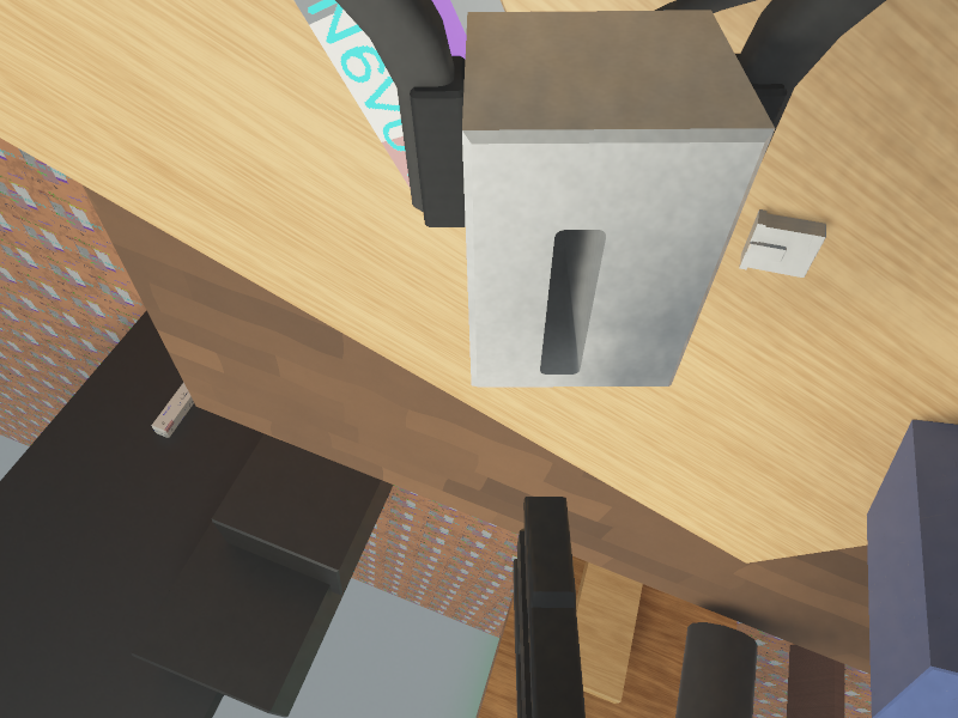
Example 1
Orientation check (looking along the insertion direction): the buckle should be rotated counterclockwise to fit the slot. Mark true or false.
True
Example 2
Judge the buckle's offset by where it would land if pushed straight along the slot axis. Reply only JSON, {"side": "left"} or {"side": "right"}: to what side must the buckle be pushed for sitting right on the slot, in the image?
{"side": "right"}
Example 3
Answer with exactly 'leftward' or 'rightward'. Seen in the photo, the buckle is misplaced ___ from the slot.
leftward
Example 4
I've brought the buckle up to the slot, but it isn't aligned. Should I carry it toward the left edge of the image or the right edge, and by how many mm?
The right edge, 5.9 mm
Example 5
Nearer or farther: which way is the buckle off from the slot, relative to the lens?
Farther
